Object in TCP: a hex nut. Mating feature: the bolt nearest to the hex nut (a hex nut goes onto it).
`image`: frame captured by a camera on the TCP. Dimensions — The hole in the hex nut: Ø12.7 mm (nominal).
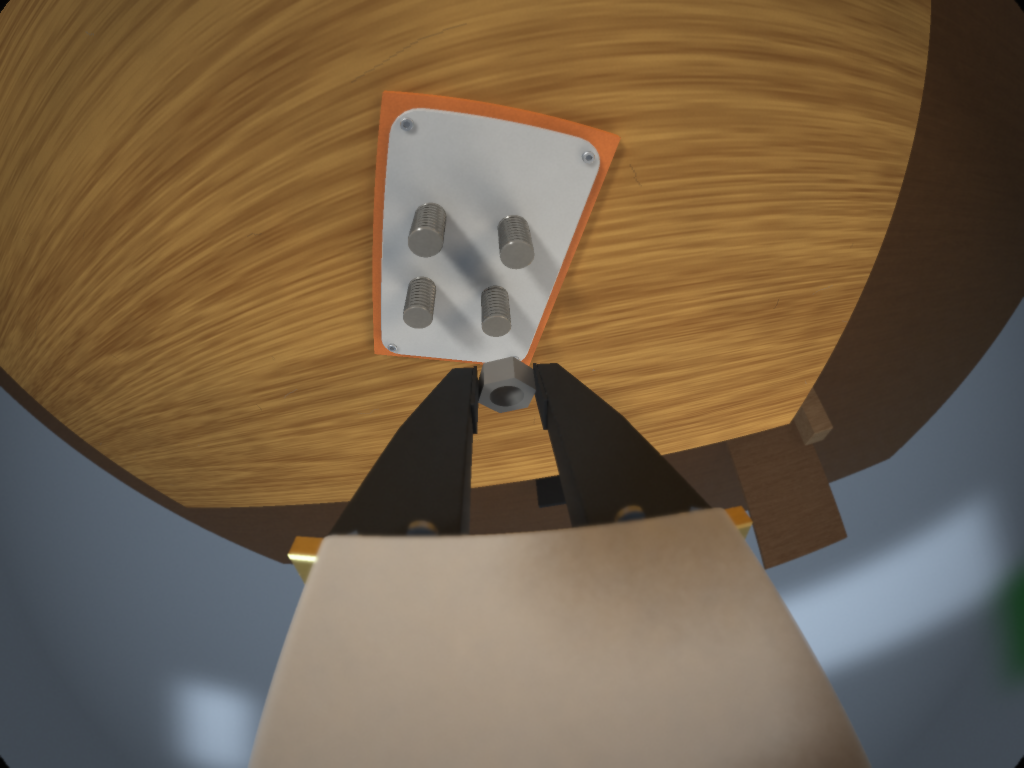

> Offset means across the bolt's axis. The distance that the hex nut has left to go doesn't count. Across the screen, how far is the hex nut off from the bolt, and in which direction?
2.1 mm to the right
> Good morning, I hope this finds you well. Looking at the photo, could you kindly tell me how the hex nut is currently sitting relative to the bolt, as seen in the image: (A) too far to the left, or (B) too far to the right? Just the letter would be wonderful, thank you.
B
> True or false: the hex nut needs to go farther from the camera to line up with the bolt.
False
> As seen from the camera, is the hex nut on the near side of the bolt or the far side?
far
